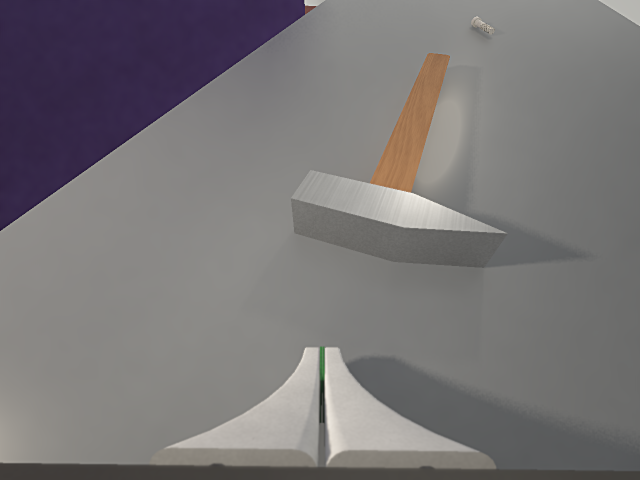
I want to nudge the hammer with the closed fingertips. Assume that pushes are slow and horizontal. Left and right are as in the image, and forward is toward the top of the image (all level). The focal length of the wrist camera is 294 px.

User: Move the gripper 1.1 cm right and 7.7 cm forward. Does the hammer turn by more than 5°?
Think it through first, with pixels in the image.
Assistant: The push goes from (322, 364) to (341, 221).
In the image, it goes mostly up.
The center of mass is at (381, 198). Projected to the push's height, it's at (380, 206).
The push's line passes left of the center of mass.
Pushing up, left of the center of mass, turns it clockwise.
Answer: Yes

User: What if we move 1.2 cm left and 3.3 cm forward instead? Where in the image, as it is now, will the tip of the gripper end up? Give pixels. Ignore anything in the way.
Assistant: (295, 289)

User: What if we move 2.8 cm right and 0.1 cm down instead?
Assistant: (395, 365)

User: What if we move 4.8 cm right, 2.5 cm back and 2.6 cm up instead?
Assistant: (510, 428)

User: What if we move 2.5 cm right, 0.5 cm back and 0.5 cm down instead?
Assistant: (387, 381)
